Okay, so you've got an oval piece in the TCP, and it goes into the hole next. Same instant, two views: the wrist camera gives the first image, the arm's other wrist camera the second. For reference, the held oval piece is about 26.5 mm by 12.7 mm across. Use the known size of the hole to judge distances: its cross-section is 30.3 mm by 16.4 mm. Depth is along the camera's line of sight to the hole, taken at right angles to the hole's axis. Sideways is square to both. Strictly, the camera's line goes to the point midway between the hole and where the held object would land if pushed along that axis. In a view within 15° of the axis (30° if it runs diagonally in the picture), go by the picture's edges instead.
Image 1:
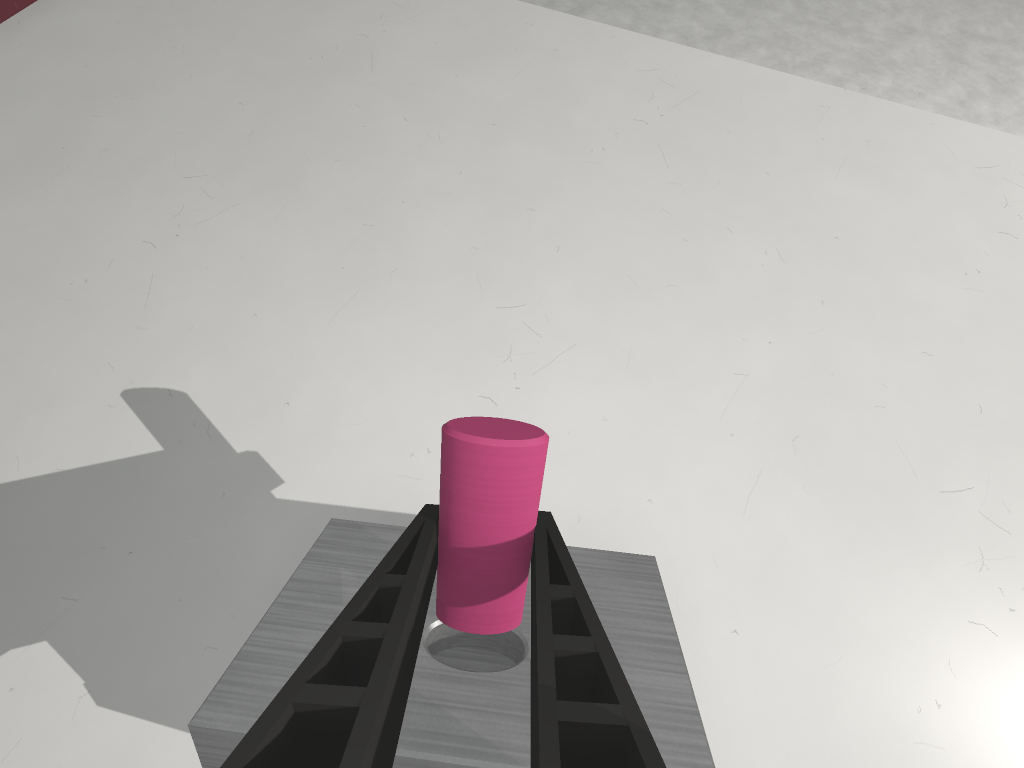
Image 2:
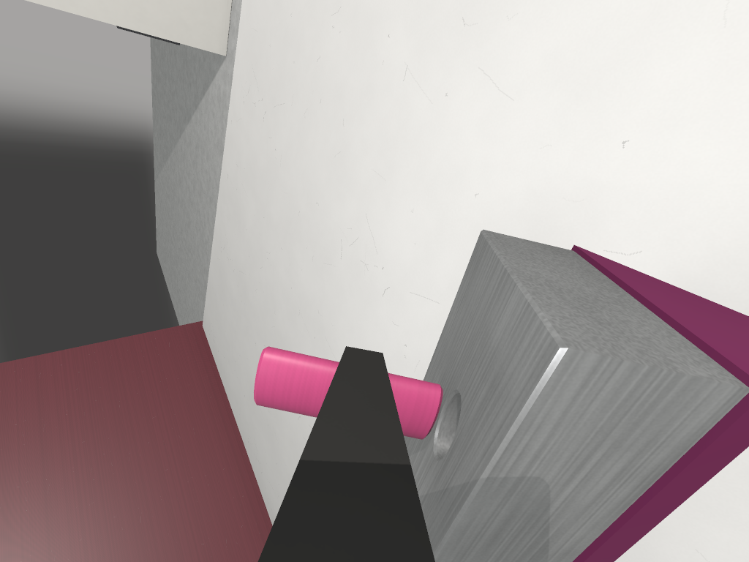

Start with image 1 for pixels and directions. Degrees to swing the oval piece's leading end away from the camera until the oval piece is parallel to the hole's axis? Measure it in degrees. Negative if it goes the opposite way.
-1.7

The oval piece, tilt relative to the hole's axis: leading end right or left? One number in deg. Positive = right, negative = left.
-1.3

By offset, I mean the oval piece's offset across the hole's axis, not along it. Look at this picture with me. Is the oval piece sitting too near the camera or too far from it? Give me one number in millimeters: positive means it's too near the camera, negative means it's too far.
-4.5 mm

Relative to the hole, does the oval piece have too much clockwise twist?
No.

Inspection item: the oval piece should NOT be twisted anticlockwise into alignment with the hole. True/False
True

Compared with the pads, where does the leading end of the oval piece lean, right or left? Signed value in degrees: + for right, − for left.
-2.8
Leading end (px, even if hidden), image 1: (478, 617)
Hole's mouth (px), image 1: (475, 641)
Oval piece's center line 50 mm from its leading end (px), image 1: (490, 485)
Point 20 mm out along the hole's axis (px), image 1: (478, 593)
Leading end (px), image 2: (432, 413)
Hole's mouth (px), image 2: (446, 425)
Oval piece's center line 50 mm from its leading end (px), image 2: (305, 385)
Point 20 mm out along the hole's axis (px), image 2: (394, 414)
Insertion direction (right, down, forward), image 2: [0.97, 0.22, 0.03]
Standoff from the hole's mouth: 4.9 mm
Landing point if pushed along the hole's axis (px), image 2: (444, 415)
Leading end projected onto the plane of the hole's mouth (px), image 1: (478, 628)

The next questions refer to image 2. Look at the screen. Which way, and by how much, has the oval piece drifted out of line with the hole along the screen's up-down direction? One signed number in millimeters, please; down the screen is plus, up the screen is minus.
-3.4 mm

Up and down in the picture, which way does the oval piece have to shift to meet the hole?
Down
